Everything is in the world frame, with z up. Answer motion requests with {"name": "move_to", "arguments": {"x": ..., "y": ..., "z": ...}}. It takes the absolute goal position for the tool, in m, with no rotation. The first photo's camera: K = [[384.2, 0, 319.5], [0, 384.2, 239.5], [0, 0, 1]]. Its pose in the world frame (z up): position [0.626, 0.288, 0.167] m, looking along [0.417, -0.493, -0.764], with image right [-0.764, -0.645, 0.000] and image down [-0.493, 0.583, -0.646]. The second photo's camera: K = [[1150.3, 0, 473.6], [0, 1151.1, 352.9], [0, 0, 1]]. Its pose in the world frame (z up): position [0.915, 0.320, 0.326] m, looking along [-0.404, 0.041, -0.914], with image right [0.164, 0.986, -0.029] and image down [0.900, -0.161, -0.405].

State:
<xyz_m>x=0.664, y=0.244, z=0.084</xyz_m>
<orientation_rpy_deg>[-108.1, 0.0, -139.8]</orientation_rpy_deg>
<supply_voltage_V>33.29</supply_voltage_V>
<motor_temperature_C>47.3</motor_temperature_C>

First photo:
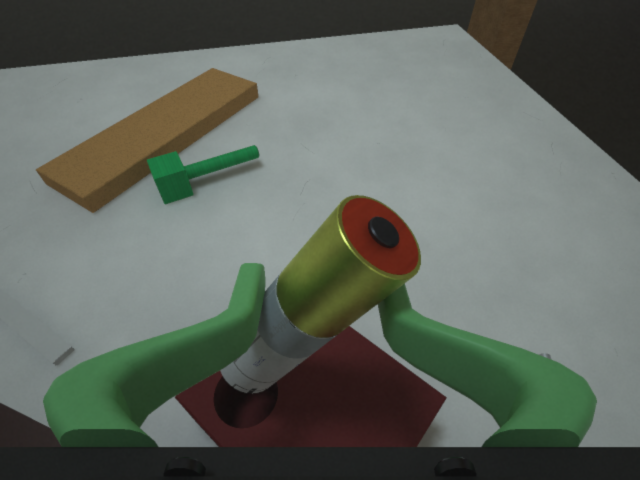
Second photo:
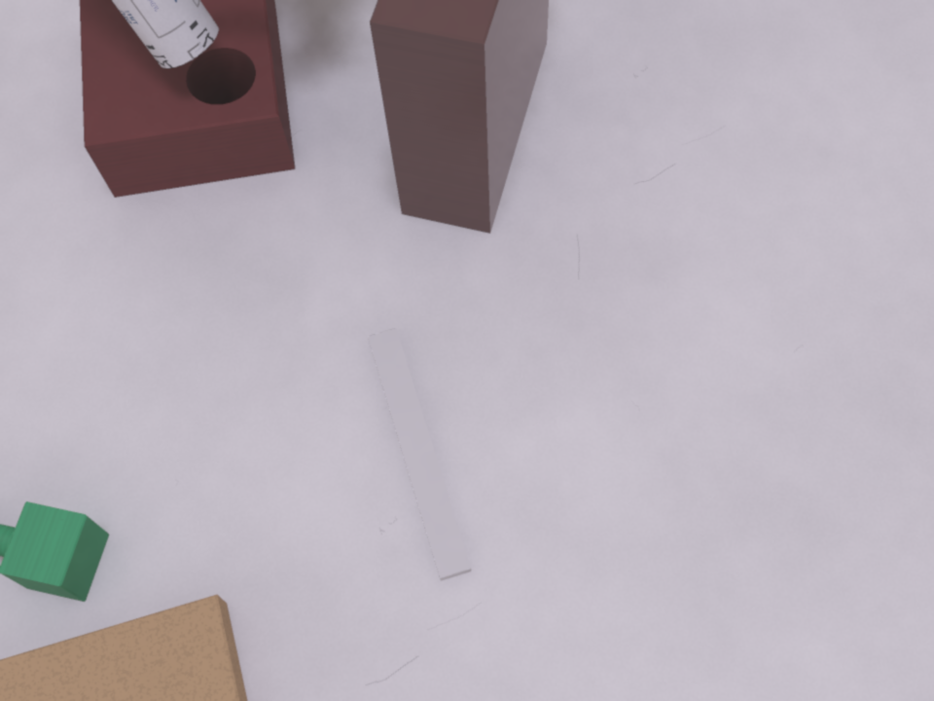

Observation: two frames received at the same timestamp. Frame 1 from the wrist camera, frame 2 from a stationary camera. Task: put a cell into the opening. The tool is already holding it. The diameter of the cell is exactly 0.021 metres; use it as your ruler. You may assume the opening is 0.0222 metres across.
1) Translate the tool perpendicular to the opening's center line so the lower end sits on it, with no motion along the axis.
{"name": "move_to", "arguments": {"x": 0.663, "y": 0.250, "z": 0.084}}

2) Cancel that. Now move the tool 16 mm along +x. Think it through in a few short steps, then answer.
Now at x=0.664, y=0.244, z=0.084
Move by x=0.016, y=0.000, z=0.000
x: 0.664 + 0.016 = 0.680
y: 0.244 + 0.000 = 0.244
z: 0.084 + 0.000 = 0.084
Answer: {"name": "move_to", "arguments": {"x": 0.680, "y": 0.244, "z": 0.084}}

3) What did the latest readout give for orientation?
[-108.1, 0.0, -139.8]
